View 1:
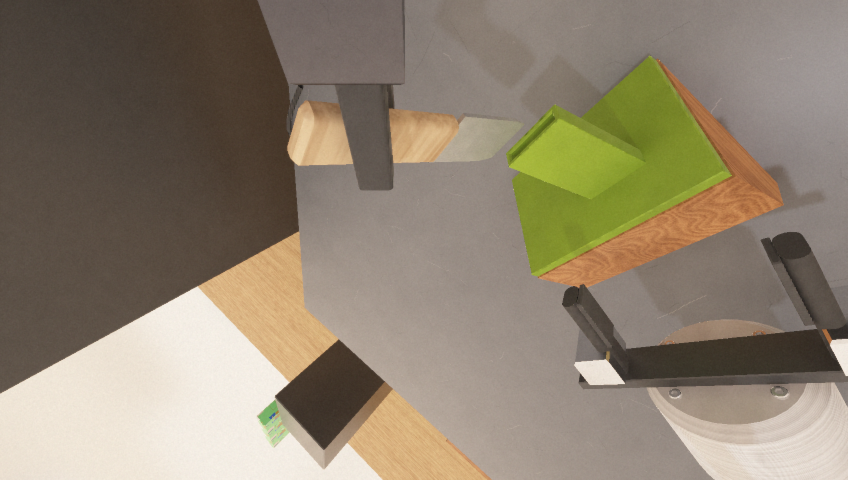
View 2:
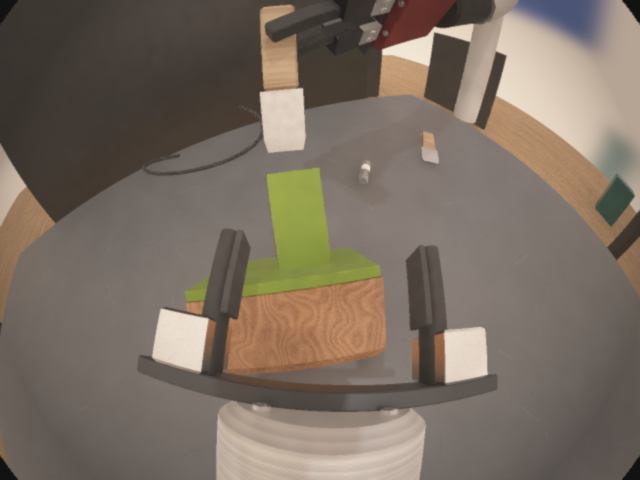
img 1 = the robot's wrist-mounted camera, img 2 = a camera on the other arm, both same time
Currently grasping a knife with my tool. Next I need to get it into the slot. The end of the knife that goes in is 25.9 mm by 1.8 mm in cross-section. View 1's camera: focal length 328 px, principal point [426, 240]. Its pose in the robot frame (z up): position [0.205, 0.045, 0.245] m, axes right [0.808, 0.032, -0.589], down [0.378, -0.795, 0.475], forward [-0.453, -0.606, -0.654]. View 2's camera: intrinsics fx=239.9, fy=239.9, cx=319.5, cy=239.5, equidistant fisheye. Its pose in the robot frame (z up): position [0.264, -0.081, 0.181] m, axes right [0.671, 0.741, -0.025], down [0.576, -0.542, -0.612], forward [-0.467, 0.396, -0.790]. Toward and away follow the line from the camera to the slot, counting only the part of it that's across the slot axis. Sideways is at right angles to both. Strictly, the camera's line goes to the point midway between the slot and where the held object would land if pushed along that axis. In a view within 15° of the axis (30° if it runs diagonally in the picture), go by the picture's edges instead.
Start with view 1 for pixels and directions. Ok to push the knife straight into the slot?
No. Swing the knife's tail end 12 degrees up in the image and 24 degrees away from the camera, pivoting on its tip. Shift the knife 0.57 cm up in the image and 0.37 cm away from the camera. Then push it straight in.
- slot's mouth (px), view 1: [529, 137]
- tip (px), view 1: [506, 141]
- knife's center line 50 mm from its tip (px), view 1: [423, 138]
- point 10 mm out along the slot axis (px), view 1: [513, 130]
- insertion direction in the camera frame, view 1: [0.88, 0.21, 0.42]
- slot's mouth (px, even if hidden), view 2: [292, 172]
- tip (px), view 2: [285, 150]
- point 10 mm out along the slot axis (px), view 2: [291, 157]
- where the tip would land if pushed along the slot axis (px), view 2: [288, 170]
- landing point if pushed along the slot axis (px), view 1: [528, 150]
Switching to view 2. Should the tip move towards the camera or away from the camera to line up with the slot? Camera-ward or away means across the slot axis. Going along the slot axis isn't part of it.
away
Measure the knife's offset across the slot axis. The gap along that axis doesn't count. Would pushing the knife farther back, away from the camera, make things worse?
No
